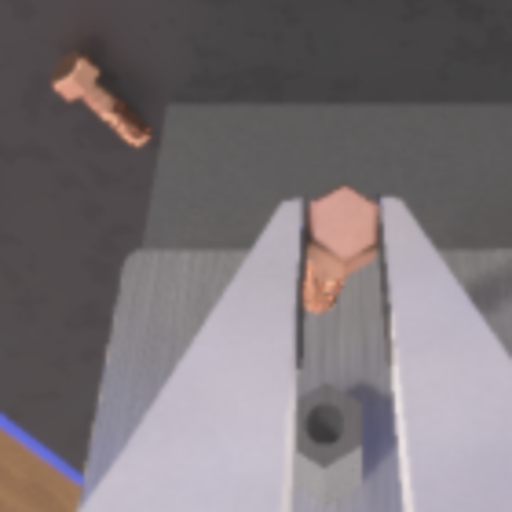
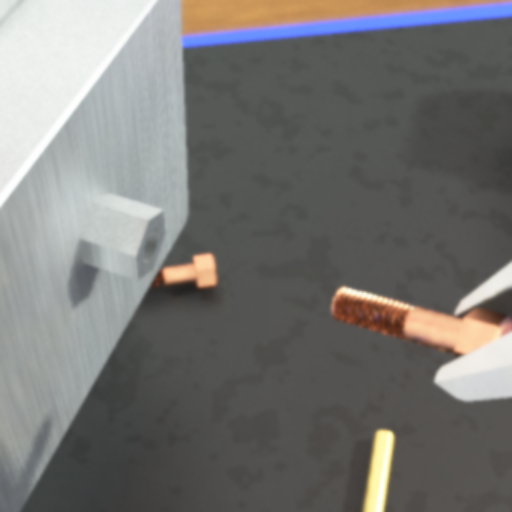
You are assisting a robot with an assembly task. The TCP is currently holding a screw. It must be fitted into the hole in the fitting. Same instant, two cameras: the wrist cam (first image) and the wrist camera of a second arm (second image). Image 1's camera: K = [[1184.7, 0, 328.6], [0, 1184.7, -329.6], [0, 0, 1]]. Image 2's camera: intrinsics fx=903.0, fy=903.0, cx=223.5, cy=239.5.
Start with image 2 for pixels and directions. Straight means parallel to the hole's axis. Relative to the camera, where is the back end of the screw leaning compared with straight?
Toward the camera
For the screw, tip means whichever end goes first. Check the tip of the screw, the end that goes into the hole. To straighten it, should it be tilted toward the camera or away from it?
Toward the camera
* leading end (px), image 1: (318, 292)
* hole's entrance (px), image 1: (325, 424)
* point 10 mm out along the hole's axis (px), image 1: (323, 389)
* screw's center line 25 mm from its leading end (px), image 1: (341, 232)
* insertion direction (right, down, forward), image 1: [0.03, 0.87, 0.49]
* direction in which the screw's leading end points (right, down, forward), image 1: [-0.13, 0.70, 0.71]
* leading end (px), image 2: (339, 303)
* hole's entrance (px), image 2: (151, 245)
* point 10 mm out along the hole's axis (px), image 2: (201, 260)
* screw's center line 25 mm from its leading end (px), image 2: (478, 342)
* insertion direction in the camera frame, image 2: [-0.93, -0.29, 0.24]
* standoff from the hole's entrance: 36.0 mm
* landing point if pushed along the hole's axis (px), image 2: (151, 244)
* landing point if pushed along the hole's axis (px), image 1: (325, 425)
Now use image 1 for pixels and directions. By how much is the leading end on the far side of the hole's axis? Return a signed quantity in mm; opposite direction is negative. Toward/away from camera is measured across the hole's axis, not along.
-0.2
